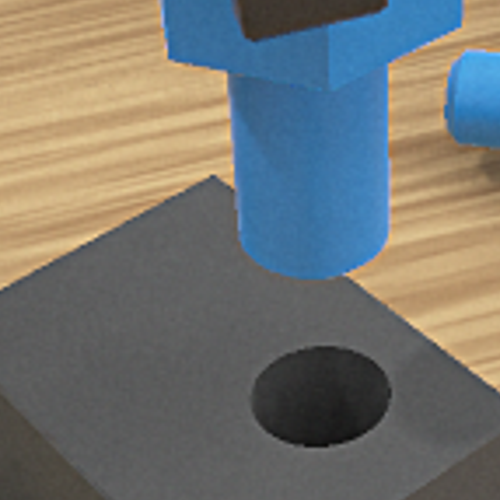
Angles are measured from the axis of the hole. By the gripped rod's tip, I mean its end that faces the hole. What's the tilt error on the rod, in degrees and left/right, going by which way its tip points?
2° left

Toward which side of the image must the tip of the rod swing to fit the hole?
Right

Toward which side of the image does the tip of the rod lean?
Left

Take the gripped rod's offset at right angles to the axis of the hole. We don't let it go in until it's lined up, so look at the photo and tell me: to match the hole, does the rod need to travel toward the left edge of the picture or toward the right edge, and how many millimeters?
Toward the left edge, 1 mm

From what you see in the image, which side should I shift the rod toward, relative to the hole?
The left
